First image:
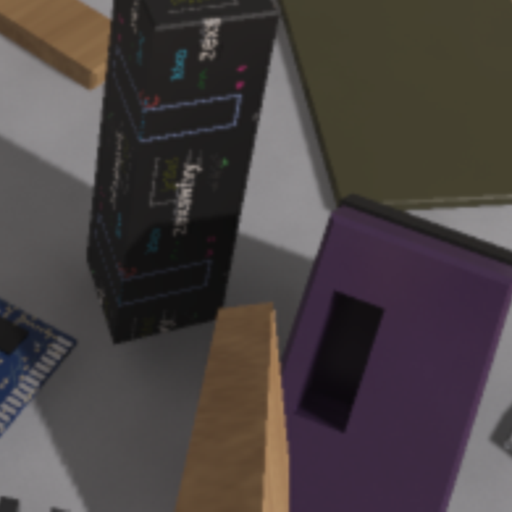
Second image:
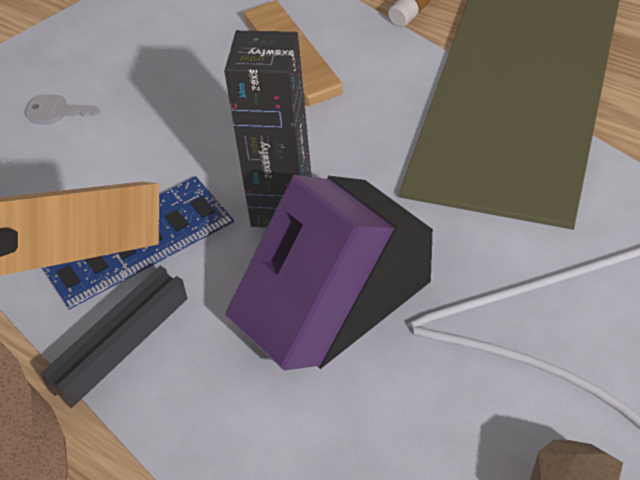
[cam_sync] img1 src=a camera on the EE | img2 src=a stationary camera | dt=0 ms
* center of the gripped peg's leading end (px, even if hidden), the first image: (253, 379)
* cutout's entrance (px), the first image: (339, 360)
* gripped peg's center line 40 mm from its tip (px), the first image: (243, 493)
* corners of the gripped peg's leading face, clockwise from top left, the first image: (228, 314), (265, 309), (278, 445), (242, 450)
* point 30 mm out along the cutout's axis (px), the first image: (318, 392)
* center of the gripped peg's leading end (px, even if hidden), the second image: (152, 212)
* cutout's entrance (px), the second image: (281, 243)
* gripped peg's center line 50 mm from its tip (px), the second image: (45, 229)
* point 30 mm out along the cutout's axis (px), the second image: (230, 242)
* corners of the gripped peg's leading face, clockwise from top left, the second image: (146, 184), (158, 186), (157, 239), (146, 238)
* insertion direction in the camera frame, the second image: [0.60, 0.02, 0.80]
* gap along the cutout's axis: 67 mm
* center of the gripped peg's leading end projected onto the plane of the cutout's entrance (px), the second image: (277, 219)
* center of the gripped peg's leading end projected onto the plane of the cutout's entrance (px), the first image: (316, 312)
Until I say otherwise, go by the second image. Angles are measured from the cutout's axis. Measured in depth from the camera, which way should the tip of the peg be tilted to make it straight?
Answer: Toward the camera
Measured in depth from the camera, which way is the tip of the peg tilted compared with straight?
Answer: Away from the camera
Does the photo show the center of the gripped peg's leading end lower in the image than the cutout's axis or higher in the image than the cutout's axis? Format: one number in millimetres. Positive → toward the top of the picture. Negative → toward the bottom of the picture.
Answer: 10
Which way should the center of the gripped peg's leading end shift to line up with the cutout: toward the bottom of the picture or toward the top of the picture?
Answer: down
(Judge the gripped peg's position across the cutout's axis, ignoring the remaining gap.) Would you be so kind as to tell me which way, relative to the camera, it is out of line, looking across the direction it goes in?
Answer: Away from the camera
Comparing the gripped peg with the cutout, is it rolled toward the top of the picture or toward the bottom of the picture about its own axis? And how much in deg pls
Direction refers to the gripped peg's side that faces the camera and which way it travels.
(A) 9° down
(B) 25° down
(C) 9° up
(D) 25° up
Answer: D
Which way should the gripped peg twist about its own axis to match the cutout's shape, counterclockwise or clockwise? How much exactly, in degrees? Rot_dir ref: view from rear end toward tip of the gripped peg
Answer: clockwise, 25°
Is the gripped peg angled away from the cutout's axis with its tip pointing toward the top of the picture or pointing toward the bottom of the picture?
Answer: up
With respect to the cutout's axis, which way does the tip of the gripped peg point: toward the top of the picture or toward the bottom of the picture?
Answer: up
